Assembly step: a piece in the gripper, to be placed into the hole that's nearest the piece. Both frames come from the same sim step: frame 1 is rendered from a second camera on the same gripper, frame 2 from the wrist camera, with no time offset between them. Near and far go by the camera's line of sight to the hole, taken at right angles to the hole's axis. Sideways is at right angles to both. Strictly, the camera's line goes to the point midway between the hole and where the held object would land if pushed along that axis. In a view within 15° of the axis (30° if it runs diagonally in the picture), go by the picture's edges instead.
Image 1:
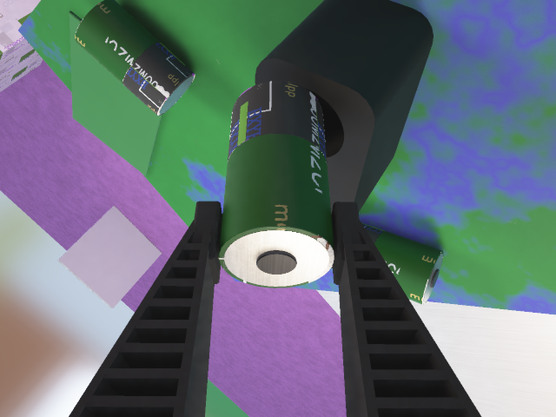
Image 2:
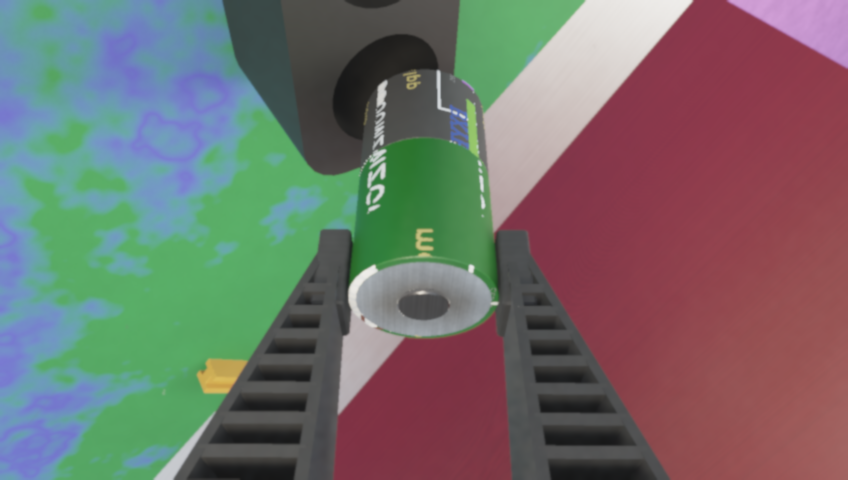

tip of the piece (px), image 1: (277, 117)
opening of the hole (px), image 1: (304, 123)
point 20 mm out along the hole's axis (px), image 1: (276, 157)
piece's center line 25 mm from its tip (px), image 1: (277, 168)
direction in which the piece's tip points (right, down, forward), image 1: [0.00, -0.78, 0.62]
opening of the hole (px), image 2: (387, 90)
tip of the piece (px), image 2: (424, 117)
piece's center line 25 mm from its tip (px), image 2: (424, 182)
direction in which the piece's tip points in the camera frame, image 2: [0.00, -0.78, 0.62]
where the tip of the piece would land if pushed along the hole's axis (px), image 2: (409, 101)
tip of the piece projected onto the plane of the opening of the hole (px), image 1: (289, 104)
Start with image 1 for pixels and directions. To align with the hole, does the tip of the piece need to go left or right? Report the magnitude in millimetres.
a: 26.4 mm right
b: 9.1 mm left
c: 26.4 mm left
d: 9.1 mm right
d
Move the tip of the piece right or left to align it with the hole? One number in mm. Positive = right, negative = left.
9.1
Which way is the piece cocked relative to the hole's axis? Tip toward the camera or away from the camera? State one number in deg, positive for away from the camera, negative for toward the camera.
17
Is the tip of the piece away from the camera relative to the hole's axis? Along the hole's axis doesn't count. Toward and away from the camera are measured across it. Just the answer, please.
no
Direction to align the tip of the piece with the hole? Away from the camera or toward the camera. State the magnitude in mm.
2.6 mm away
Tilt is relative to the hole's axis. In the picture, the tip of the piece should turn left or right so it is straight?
right
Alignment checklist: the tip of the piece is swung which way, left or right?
left
